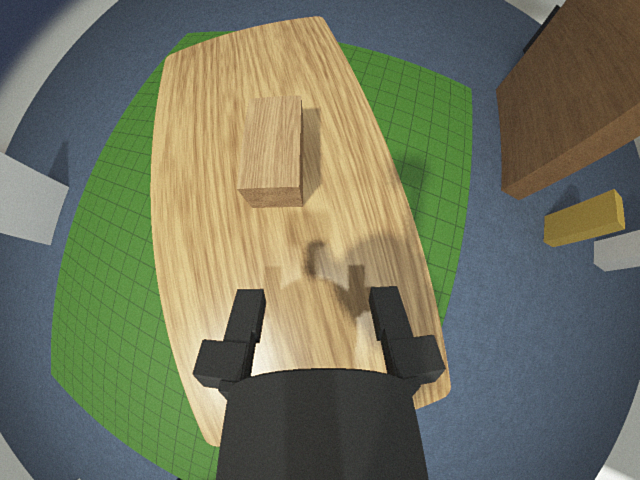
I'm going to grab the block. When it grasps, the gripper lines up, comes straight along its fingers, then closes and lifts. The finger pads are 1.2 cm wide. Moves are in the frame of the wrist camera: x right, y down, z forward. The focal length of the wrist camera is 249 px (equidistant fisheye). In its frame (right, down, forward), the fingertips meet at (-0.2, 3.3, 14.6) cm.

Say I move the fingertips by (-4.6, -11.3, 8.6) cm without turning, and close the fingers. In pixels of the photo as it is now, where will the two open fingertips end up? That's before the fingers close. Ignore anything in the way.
(240, 160) and (303, 156)

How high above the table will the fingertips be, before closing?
3.8 cm

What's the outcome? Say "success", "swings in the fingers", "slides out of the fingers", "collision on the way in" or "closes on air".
success
